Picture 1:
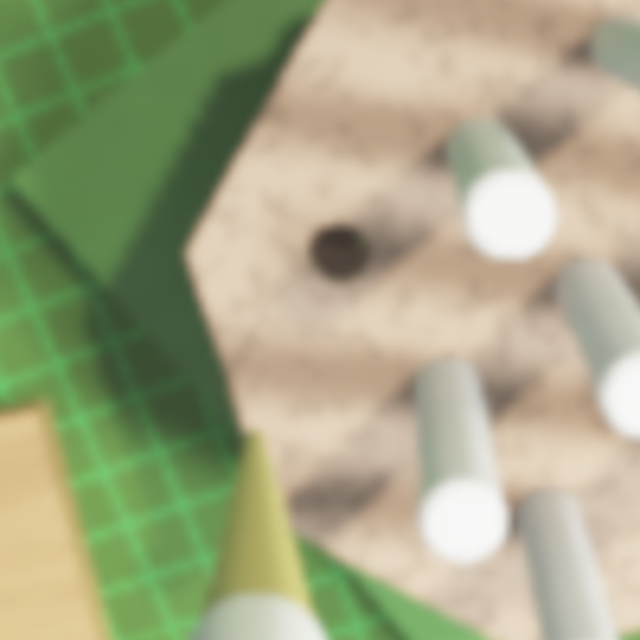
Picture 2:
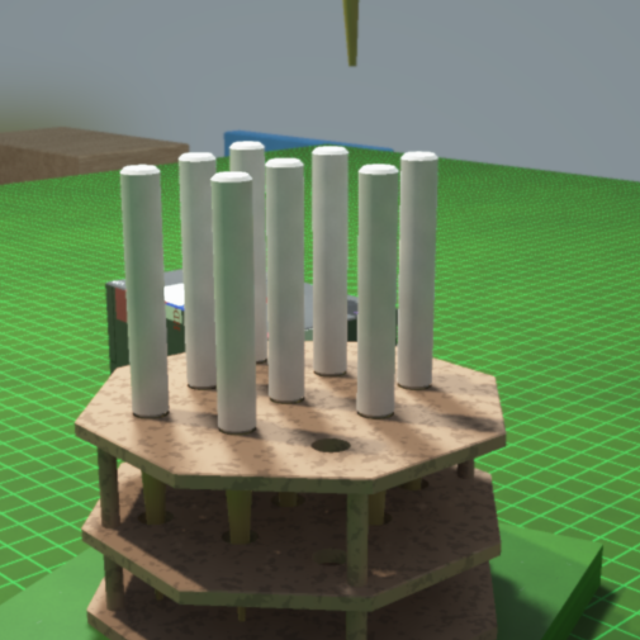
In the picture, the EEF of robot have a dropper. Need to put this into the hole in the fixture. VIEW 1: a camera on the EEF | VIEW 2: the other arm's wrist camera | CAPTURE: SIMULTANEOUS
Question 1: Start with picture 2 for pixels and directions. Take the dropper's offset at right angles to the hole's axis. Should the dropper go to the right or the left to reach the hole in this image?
The left

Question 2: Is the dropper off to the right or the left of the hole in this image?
The right

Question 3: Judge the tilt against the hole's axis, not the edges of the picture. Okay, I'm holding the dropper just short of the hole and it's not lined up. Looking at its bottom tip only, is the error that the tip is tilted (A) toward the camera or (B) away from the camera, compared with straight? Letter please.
A

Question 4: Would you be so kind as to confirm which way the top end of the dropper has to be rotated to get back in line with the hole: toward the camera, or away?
Toward

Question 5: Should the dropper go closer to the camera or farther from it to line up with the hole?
Farther

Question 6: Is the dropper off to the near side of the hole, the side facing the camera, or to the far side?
near
